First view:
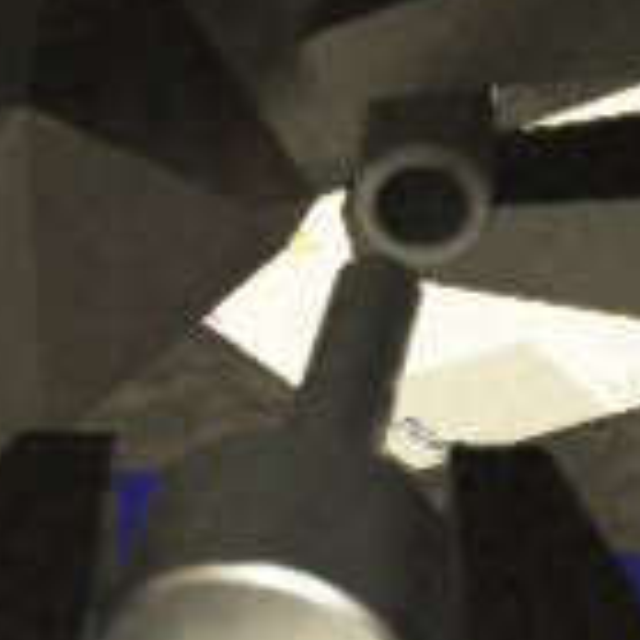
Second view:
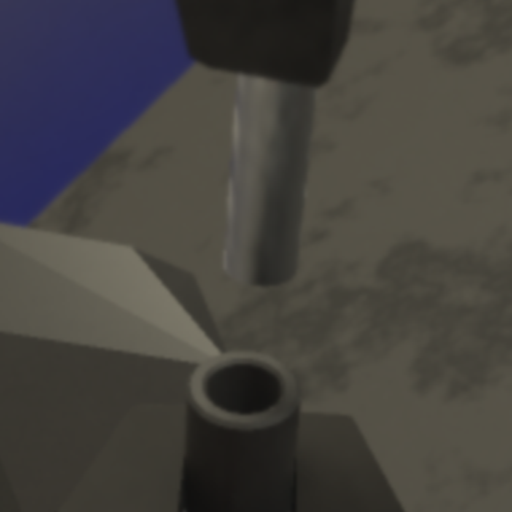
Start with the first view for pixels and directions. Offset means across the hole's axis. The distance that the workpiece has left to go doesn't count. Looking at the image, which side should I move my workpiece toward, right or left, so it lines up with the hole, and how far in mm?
Right, 2 mm
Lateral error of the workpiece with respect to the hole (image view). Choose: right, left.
Left
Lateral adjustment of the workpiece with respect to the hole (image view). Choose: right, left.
Right
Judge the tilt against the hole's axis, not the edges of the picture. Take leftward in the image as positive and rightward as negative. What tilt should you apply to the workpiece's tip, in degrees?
6°
